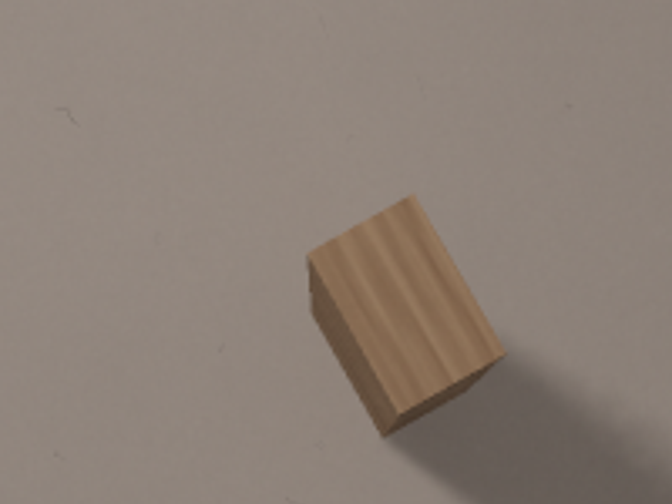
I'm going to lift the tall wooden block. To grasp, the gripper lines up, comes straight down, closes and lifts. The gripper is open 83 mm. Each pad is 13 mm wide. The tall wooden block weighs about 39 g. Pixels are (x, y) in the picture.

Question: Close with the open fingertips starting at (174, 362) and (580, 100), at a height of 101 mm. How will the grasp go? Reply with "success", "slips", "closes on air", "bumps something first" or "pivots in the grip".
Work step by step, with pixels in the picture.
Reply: Way in: clear.
Between the pads: nothing. They close 6 mm short of it.
Answer: closes on air
